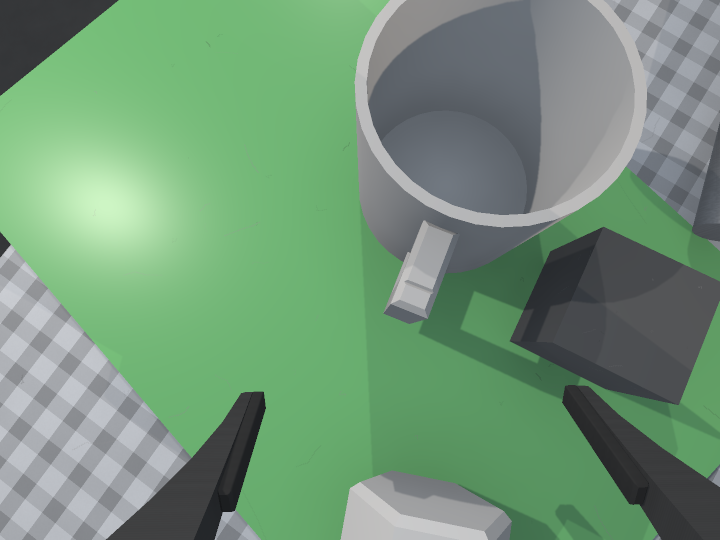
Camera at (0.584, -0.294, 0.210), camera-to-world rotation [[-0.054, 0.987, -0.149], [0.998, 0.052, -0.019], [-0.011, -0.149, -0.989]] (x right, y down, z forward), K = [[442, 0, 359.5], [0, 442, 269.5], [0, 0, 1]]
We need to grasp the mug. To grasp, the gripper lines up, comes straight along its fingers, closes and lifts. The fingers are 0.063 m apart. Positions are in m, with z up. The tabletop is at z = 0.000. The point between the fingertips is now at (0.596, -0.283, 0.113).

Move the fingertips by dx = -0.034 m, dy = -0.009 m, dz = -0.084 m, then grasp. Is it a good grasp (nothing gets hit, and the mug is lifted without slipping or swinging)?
Yes.

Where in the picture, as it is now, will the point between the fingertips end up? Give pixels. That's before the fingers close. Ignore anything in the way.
(372, 283)

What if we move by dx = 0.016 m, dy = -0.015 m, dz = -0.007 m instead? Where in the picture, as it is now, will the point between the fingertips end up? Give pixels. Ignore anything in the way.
(339, 461)

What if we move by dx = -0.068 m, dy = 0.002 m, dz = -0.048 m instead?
(412, 174)

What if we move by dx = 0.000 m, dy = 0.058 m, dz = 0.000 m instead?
(690, 412)

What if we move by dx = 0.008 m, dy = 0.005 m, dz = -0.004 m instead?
(433, 431)
